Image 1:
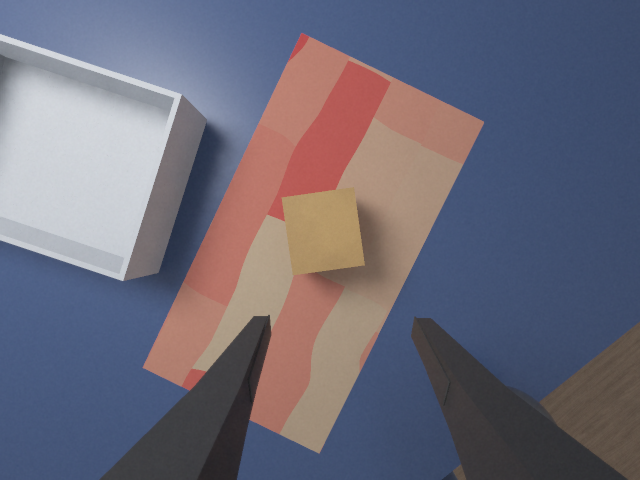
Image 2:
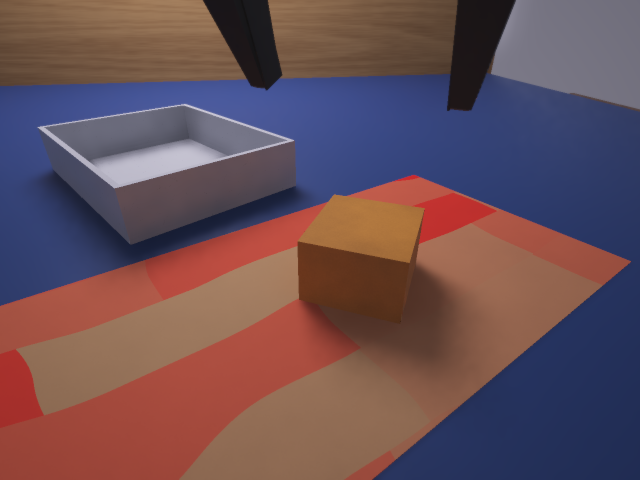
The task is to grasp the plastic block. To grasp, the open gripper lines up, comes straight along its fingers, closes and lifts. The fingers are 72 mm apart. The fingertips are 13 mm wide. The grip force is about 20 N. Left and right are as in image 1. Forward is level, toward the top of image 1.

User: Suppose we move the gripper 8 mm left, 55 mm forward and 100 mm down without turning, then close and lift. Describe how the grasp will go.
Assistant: It's held firmly, and lifts cleanly.

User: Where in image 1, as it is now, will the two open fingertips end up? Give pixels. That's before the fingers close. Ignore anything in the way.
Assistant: (284, 224) and (364, 224)

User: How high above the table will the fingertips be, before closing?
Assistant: 25 mm
